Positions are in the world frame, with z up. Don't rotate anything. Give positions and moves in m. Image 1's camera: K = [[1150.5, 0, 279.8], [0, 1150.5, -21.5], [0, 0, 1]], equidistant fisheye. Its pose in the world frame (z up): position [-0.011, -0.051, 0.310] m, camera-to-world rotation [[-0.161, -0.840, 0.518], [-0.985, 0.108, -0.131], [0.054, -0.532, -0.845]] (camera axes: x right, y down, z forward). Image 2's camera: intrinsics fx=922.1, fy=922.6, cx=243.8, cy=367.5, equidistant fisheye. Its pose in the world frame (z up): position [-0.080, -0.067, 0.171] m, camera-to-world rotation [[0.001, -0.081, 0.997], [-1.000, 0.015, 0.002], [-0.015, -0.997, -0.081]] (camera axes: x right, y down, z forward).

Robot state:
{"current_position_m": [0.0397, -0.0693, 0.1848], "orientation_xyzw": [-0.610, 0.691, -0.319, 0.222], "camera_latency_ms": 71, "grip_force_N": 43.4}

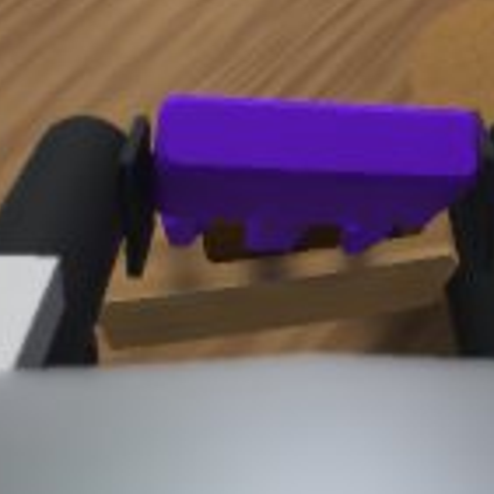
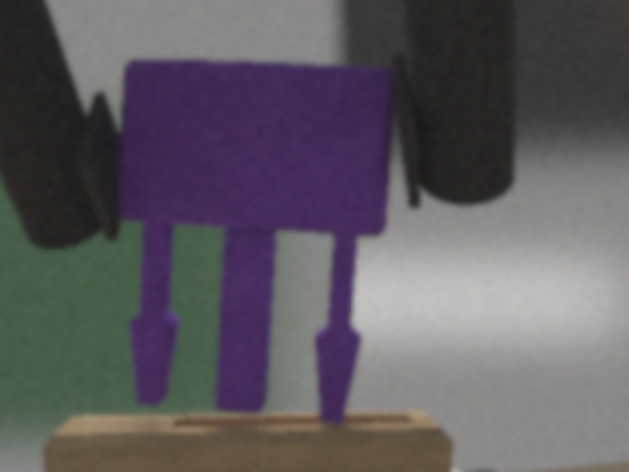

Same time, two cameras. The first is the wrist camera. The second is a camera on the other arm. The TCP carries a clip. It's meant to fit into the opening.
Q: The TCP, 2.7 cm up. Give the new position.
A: [0.0397, -0.0693, 0.2118]
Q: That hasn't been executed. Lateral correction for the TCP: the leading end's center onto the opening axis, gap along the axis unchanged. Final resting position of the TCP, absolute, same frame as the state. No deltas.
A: [0.0400, -0.0763, 0.1848]
